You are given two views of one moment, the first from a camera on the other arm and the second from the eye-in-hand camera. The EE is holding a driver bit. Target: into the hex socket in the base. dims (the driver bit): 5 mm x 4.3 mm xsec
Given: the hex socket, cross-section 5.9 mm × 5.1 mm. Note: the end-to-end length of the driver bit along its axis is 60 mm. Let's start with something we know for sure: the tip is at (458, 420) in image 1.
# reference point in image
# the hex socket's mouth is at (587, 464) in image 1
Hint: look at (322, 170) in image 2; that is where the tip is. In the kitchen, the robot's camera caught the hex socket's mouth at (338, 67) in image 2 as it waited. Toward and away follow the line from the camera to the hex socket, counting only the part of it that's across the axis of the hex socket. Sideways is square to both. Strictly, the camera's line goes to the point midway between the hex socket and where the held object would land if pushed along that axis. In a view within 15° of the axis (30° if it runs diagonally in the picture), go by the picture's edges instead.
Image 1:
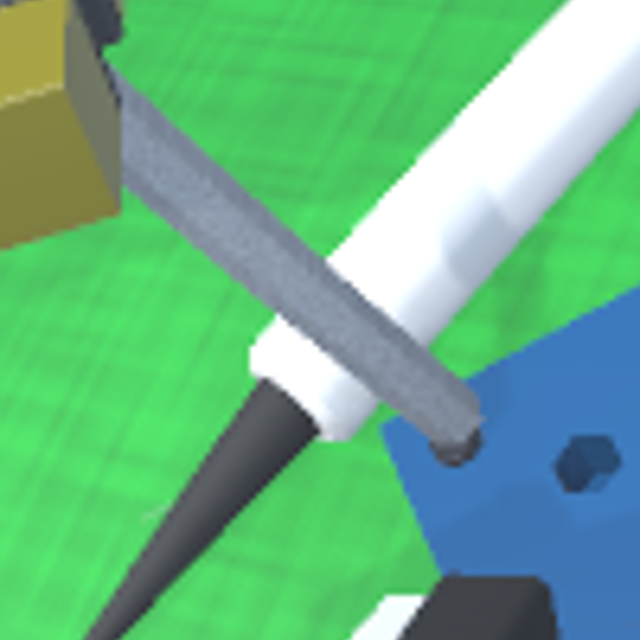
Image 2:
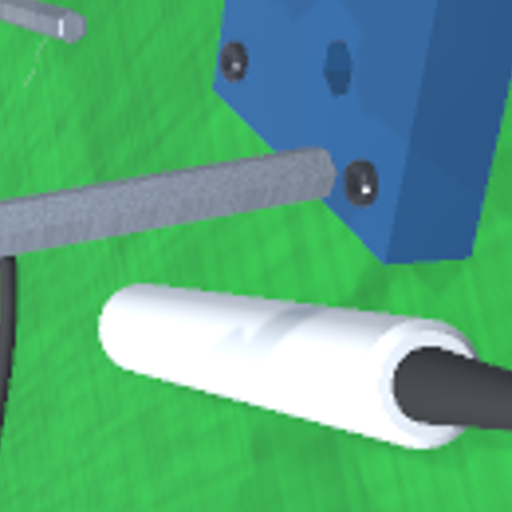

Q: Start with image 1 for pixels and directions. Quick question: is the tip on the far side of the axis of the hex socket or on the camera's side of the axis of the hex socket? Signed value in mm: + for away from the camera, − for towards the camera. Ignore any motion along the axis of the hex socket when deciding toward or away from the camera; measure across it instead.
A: 7.5

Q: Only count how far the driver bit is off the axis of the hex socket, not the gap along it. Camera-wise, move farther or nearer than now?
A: Nearer

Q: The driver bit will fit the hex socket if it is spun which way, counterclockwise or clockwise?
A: counterclockwise

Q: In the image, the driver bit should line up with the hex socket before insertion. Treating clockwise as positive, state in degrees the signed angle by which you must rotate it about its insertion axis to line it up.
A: -12°

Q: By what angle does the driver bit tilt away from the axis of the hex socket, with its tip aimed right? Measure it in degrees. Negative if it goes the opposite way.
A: 11

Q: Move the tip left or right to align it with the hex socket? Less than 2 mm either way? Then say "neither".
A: right

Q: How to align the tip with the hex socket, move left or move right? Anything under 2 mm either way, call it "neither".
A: right
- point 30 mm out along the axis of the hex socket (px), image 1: (458, 234)
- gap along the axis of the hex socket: 3.9 mm
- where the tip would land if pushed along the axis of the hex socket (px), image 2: (362, 168)
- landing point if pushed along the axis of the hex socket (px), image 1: (474, 445)

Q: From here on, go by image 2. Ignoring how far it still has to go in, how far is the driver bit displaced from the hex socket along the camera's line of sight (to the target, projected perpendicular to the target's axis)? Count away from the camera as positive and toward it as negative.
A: -3.7 mm

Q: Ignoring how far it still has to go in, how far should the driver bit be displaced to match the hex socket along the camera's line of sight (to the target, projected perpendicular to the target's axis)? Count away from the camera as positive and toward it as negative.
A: +3.7 mm
